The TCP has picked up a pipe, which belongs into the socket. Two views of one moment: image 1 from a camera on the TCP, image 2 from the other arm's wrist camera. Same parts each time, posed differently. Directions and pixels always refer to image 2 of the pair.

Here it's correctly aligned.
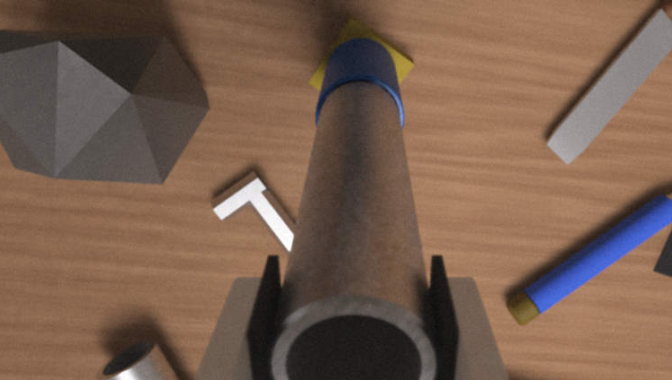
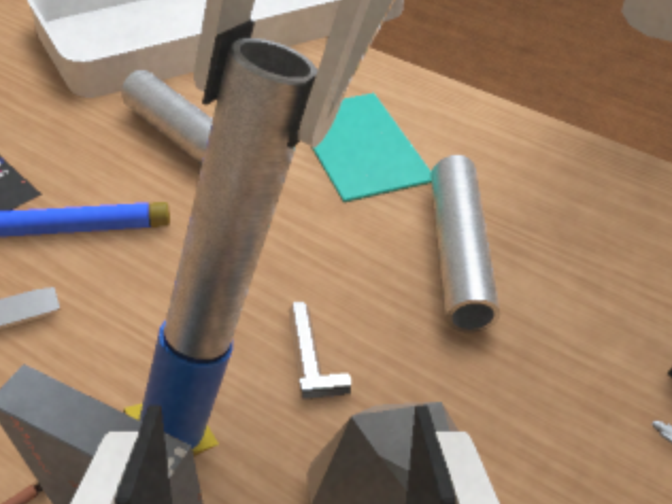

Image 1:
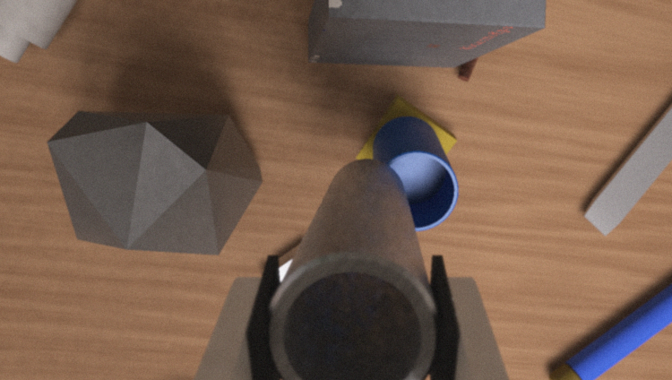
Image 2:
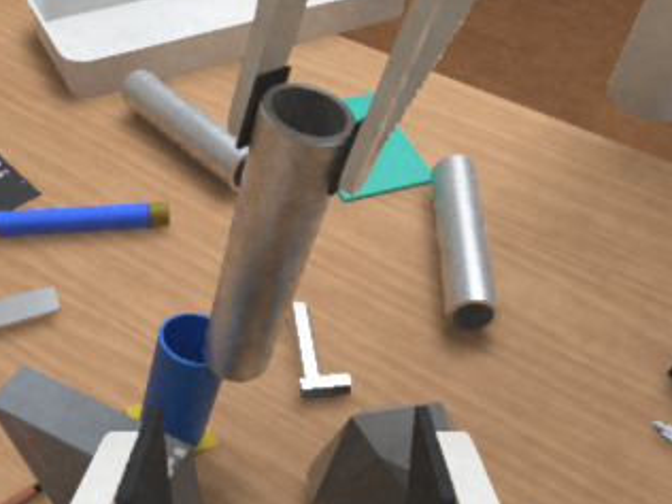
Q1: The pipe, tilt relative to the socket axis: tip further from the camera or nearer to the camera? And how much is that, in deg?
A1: further, 9°
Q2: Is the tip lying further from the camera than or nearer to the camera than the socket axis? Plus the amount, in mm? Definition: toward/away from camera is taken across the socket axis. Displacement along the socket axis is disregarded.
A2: nearer, 4 mm
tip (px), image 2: [236, 353]
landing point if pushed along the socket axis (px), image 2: [235, 357]
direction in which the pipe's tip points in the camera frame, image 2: [-0.25, 0.58, 0.77]

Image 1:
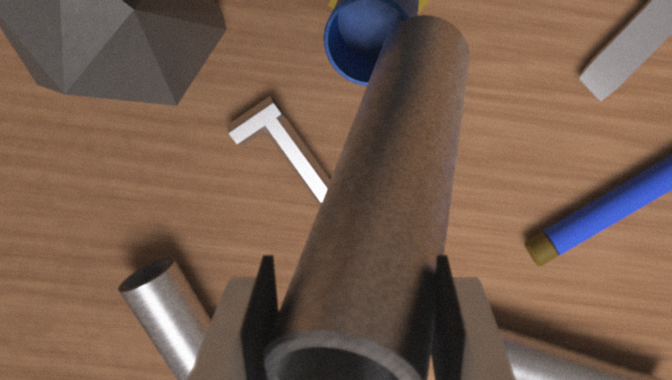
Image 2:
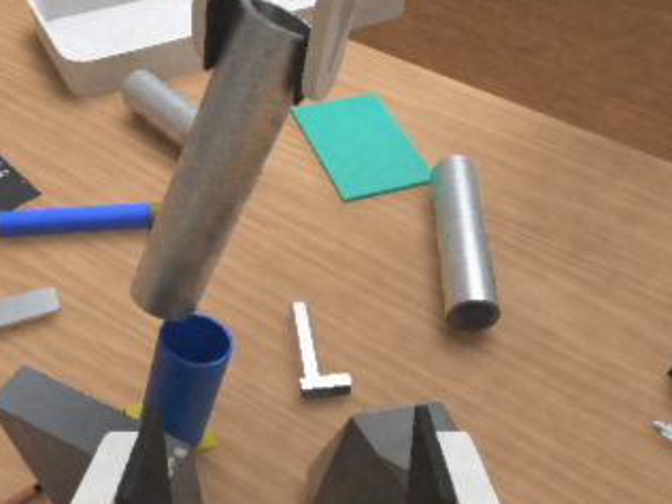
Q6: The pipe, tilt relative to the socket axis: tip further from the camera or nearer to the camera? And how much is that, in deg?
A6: nearer, 5°
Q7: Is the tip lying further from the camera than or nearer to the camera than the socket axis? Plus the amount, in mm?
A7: further, 6 mm
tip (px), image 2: [163, 297]
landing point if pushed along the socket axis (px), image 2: [159, 316]
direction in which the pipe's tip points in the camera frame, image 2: [-0.43, 0.70, 0.57]

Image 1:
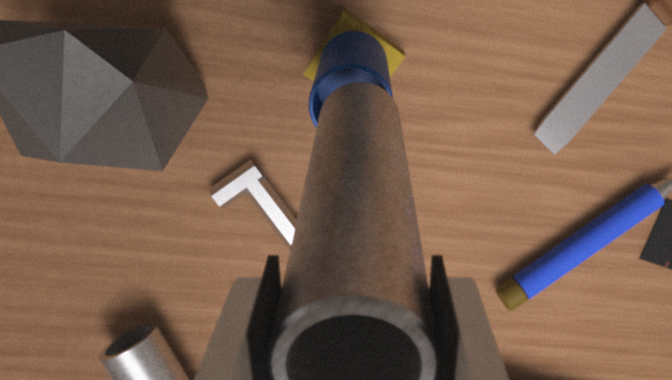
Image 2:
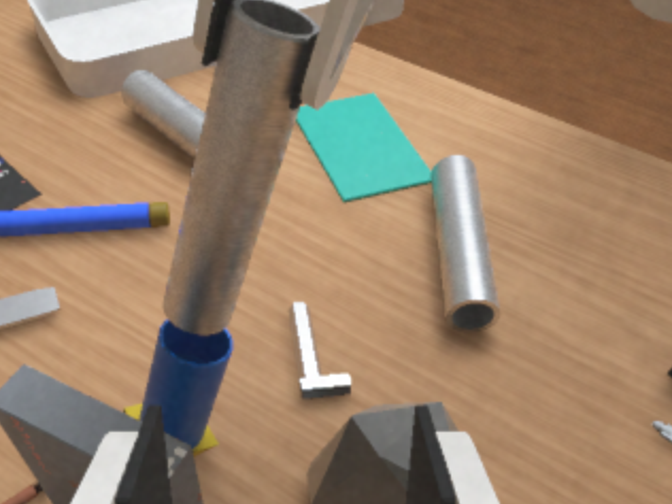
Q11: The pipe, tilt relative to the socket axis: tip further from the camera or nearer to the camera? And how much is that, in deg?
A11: 0°
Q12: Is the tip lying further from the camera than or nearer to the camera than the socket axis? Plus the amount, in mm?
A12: further, 2 mm
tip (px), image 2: [197, 309]
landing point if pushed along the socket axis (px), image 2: [191, 333]
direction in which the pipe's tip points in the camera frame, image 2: [-0.30, 0.69, 0.66]
